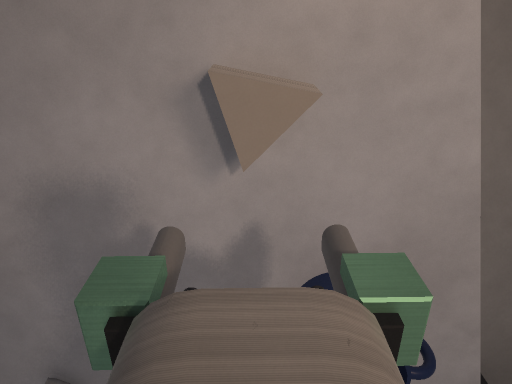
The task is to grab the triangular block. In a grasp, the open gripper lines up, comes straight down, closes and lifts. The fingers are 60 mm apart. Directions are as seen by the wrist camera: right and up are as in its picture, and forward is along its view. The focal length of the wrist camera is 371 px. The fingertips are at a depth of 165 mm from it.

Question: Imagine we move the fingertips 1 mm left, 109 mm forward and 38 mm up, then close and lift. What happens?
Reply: It slips out of the fingers as they lift.
